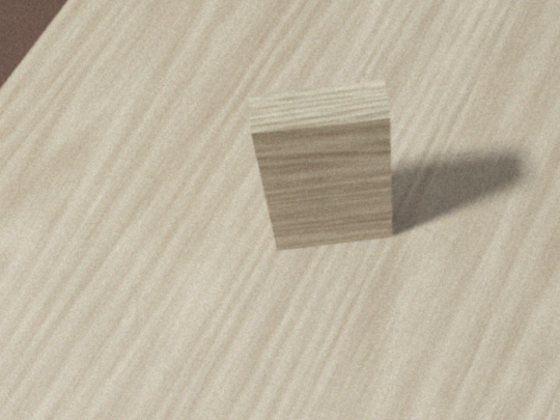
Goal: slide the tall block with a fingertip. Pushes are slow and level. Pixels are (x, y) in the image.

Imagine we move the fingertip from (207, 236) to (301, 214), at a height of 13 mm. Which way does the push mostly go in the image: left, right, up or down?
right

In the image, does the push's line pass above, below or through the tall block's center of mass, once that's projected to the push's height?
Through it

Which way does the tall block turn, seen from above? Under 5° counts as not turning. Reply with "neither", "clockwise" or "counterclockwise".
neither
